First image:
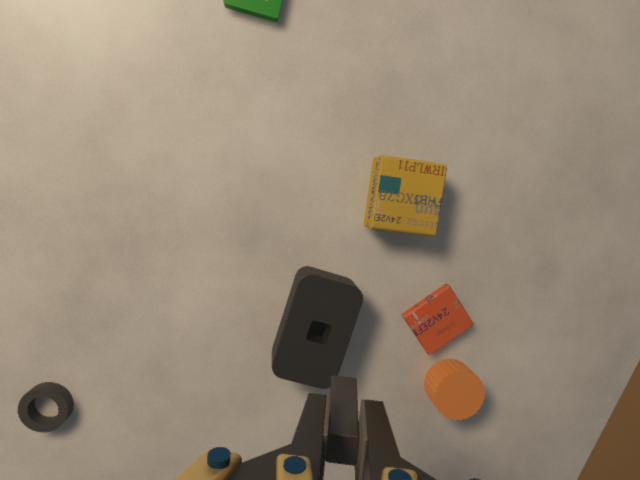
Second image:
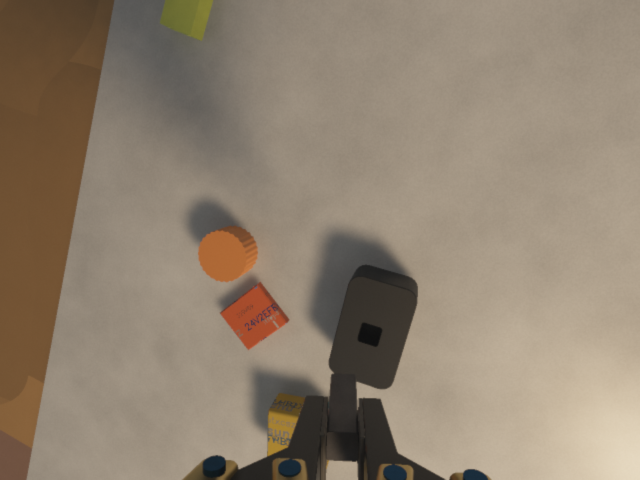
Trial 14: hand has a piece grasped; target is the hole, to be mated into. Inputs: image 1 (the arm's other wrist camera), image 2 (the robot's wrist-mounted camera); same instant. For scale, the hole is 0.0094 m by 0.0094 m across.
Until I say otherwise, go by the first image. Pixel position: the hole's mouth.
[318, 332]
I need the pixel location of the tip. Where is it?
[343, 387]
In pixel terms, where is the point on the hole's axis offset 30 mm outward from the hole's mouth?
[327, 361]
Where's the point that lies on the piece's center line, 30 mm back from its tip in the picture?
[342, 446]
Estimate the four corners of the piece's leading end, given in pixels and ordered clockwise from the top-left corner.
[331, 374], [357, 377], [354, 400], [329, 398]
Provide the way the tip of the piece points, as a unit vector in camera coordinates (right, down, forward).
[0.07, -0.16, 0.99]
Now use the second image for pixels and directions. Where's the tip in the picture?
[343, 385]
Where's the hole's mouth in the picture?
[369, 334]
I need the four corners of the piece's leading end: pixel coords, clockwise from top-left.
[330, 373], [356, 374], [355, 397], [330, 396]
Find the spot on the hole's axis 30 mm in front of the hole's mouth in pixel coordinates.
[359, 368]
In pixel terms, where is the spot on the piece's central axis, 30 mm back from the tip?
[342, 443]
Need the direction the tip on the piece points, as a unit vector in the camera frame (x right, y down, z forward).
[0.07, -0.16, 0.99]
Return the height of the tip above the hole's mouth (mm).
46.1 mm
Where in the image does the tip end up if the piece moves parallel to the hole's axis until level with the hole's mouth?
[362, 329]
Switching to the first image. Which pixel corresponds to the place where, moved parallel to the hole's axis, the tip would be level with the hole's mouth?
[325, 337]
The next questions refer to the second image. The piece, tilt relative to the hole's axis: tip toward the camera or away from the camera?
away
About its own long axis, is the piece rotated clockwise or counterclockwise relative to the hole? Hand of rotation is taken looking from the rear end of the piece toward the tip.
counterclockwise
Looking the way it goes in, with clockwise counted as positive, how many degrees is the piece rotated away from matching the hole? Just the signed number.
-13
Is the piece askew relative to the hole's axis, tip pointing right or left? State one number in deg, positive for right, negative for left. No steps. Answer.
-9
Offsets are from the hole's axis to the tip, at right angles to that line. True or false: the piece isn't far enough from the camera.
True
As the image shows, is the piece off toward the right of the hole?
No
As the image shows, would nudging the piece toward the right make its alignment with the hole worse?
No
